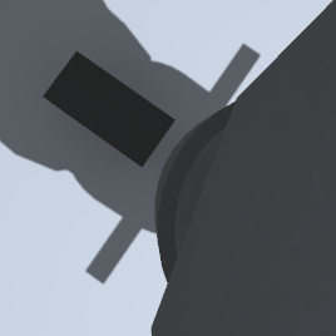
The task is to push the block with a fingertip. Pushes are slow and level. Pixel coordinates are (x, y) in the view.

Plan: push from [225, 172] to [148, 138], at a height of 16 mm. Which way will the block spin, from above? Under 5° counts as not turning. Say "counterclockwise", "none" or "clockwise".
none
